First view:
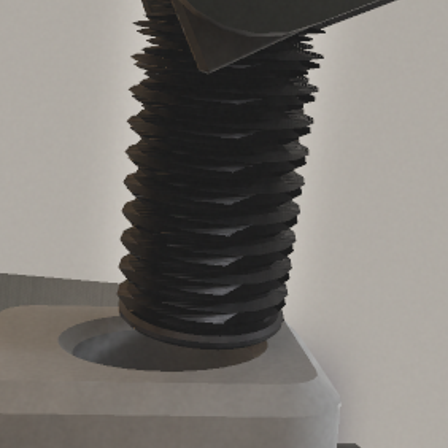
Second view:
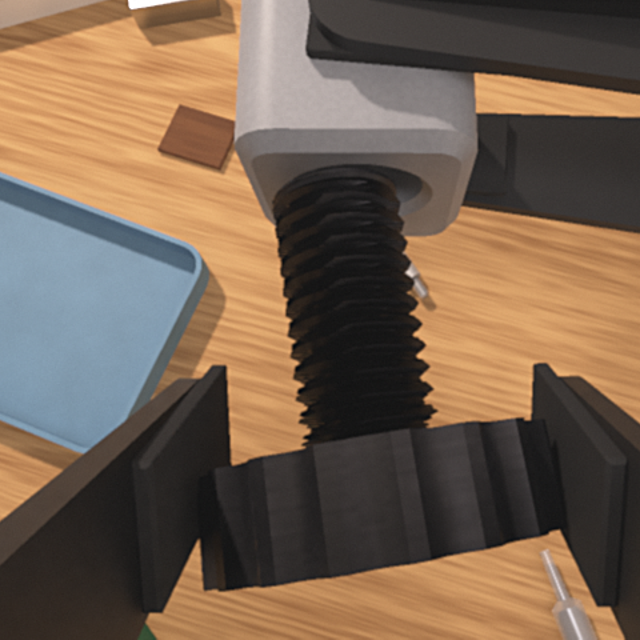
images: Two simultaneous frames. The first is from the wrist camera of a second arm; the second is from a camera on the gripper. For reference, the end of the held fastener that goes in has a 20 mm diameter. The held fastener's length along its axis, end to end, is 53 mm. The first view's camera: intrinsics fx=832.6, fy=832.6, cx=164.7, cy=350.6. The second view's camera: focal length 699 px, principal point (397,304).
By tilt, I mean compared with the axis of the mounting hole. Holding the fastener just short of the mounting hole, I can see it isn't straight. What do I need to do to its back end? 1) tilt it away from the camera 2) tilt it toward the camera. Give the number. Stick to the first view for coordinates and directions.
1

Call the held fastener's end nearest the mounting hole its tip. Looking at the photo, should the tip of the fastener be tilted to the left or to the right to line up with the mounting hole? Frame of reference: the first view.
To the right.

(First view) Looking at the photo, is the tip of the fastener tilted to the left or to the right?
To the left.

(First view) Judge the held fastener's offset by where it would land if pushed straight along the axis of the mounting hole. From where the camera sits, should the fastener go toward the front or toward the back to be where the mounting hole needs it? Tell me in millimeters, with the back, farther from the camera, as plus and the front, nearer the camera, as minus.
-4 mm

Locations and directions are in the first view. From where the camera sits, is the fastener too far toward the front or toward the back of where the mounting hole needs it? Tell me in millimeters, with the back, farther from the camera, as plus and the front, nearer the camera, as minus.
+4 mm

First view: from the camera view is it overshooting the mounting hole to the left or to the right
to the right
